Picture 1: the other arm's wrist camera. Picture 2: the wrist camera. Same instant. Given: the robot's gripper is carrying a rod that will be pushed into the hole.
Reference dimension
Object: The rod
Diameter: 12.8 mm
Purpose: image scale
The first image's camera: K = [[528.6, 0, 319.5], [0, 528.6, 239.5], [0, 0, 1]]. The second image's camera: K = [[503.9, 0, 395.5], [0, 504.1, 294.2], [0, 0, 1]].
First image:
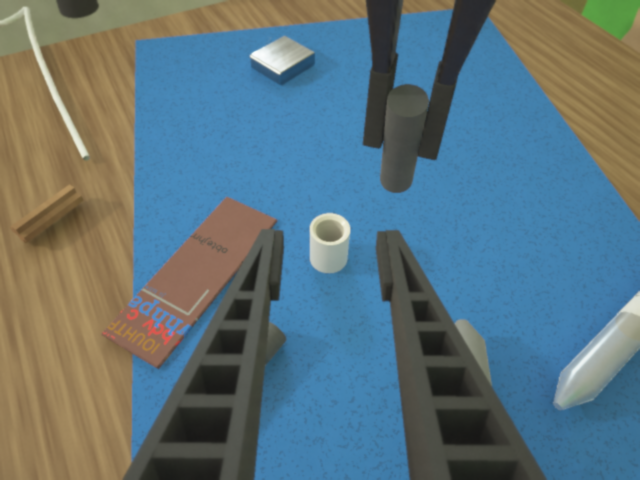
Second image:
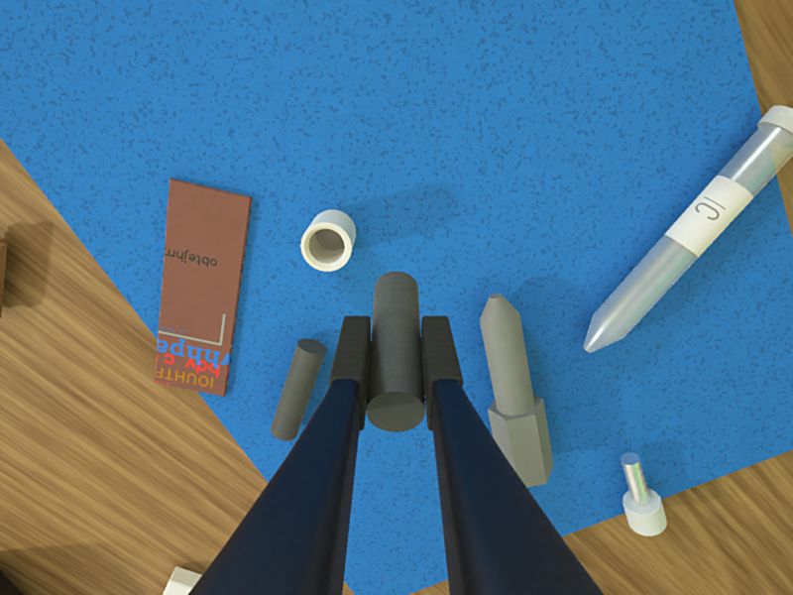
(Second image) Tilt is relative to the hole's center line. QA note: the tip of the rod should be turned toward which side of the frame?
Right

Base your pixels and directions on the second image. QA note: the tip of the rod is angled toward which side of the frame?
Left

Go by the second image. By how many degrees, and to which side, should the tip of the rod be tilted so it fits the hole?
3° to the right

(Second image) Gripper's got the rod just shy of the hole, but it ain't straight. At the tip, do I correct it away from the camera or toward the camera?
Away

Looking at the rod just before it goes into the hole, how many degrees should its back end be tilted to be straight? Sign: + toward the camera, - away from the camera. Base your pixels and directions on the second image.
+13°

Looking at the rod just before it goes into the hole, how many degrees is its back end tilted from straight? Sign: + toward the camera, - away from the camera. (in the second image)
-13°

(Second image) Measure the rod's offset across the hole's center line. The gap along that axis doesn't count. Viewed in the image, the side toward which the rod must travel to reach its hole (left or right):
Left
